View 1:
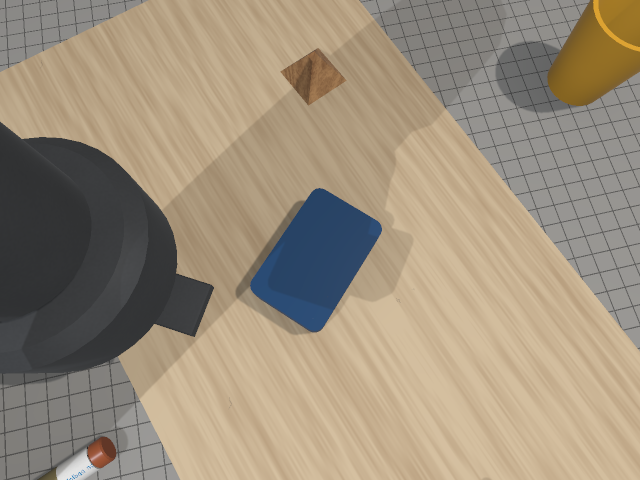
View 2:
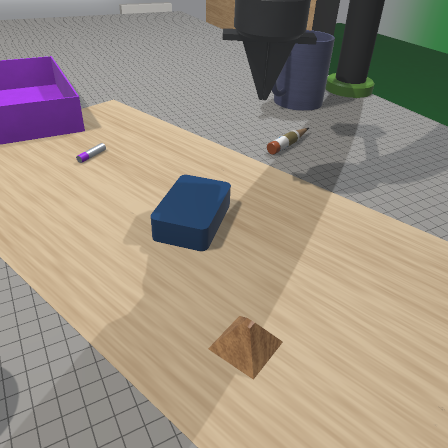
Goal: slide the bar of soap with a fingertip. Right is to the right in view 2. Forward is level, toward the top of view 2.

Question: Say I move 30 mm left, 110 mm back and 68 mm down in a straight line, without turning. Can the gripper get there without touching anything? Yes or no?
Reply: Yes
